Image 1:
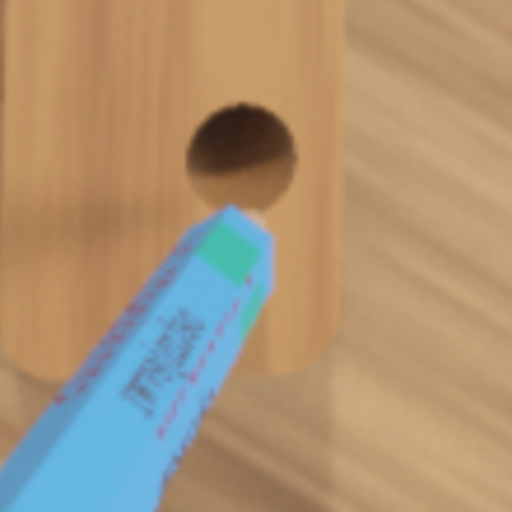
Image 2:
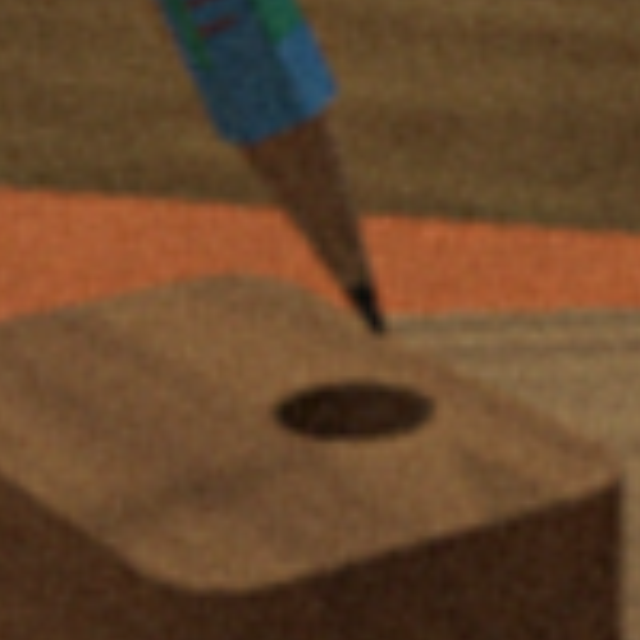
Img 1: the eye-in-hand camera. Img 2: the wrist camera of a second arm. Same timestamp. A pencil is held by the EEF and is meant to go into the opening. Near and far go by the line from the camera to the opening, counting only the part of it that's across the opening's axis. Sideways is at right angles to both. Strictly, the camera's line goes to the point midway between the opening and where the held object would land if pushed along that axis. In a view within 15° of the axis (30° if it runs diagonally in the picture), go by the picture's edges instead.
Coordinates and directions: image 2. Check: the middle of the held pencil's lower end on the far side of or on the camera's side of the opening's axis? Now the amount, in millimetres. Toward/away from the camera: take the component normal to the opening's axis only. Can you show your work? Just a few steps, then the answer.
Image 2: leading end at [380, 334], opening at [353, 411]
Image 1: leading end at [259, 213], opening at [241, 159]
Let g be the gap along the axis, d the offset away from image 2's camera, and s the offset to the right in image 2
s ≈ 2.2 mm
In image 2 it looks 6.1 mm out along the axis: 0.93 g + 0.36 d = 6.1
In image 1 it looks -0.3 mm across the axis (right is positive): 0.81 d + 0.59 s = -0.3
Solving: g = 7.3 mm, d = -2.0 mm
Answer: camera's side, 2.0 mm

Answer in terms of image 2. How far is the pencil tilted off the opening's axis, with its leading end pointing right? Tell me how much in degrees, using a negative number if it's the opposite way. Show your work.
Leading end at [380, 334]
20 mm back along its center line: [280, 117]
If it were straight, that would be at [379, 97]
The difference has a component of 99.4 px left
At about 12.65 px/mm, that's 99.4 / 12.65 = 7.9 mm
Its back end leans asin(7.9 / 20) = 23° that way, so its leading end points right
Answer: 23

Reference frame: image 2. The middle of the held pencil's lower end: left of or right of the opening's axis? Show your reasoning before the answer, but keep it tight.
Leading end at [380, 334], opening at [353, 411]
Gap along the axis ≈ 7.4 mm
Pushed straight in, it lands at [381, 419]
Its miss has a component of 27.5 px right
Scale that way ≈ 12.34 px/mm
Offset = 27.5 / 12.34 = 2.2 mm
Answer: right
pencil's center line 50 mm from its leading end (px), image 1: [174, 343]
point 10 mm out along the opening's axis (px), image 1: [256, 199]
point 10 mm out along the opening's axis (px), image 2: [353, 295]
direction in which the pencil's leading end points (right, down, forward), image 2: [0.37, 0.90, 0.23]
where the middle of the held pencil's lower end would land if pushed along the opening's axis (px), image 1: [248, 184]

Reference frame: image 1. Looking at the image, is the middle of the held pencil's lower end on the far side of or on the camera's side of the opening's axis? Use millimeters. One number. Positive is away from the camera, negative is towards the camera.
3.0

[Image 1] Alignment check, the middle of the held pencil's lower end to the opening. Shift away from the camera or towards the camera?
towards

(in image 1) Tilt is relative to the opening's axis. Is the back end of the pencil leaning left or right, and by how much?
Left, 13°
